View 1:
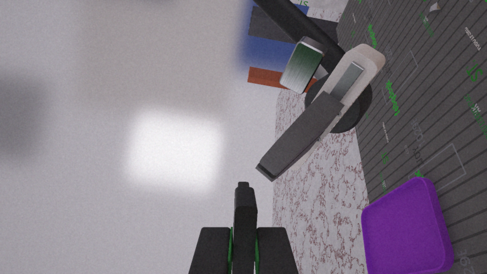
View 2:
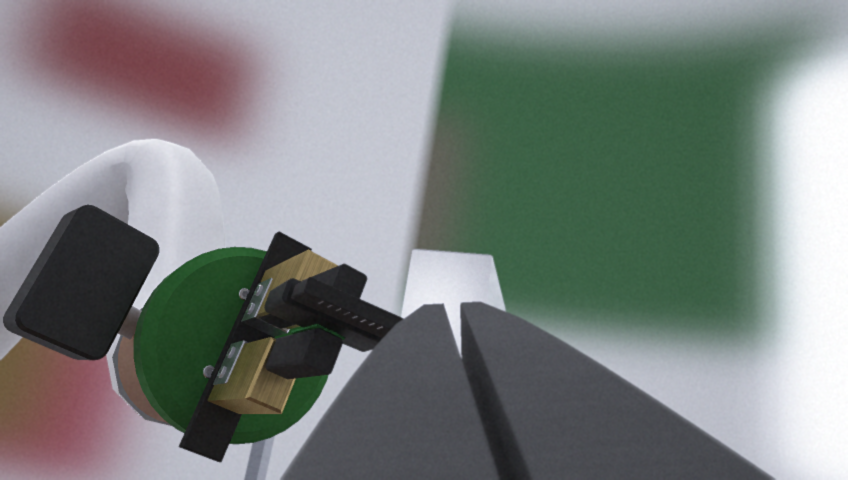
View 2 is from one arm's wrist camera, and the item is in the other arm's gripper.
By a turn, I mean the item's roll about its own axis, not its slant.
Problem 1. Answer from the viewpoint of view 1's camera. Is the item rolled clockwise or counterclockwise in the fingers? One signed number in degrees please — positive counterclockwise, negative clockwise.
-3
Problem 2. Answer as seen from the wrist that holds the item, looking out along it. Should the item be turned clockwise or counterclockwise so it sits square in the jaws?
counterclockwise
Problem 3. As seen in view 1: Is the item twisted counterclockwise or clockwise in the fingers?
clockwise
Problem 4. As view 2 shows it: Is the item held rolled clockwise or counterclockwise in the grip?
counterclockwise
